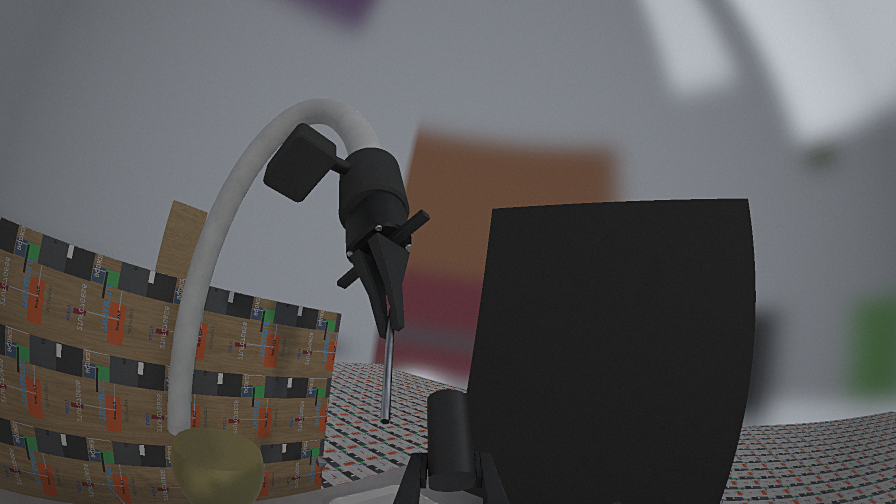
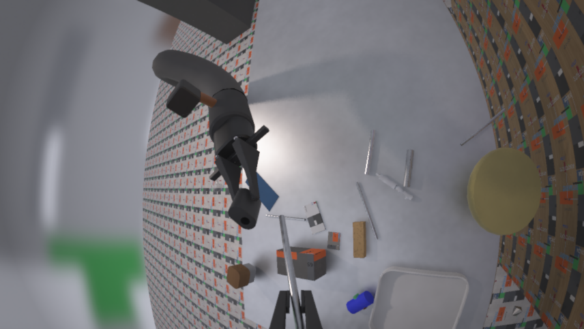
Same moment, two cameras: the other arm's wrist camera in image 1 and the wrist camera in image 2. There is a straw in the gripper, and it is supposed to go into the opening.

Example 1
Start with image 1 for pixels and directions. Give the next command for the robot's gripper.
Tilt the straw's rear end 9 degrees to the near side, pivoting on its tip. Shift the straw 27.9 mm right and 18.5 mm to the near side. Then guide it straight in.
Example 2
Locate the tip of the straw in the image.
(385, 421)
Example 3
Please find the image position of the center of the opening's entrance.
(447, 410)
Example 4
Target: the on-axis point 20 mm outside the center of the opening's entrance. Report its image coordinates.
(444, 373)
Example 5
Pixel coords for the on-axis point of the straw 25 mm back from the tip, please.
(387, 384)
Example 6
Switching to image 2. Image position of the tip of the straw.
(281, 217)
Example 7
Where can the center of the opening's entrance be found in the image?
(245, 221)
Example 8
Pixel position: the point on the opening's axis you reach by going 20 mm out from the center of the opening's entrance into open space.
(240, 235)
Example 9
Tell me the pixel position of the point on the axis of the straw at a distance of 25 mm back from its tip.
(285, 237)
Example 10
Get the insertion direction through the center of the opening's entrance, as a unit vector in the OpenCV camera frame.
[0.01, -0.33, 0.94]
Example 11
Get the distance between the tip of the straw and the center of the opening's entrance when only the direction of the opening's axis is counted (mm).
2.9
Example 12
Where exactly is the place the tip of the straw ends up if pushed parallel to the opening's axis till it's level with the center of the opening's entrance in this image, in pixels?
(282, 215)
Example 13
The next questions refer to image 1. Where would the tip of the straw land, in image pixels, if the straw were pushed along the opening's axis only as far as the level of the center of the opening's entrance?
(384, 426)
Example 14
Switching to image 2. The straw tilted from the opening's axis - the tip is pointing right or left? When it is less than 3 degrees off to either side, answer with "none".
left
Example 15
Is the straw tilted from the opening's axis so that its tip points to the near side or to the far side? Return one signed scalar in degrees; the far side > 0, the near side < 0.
-3
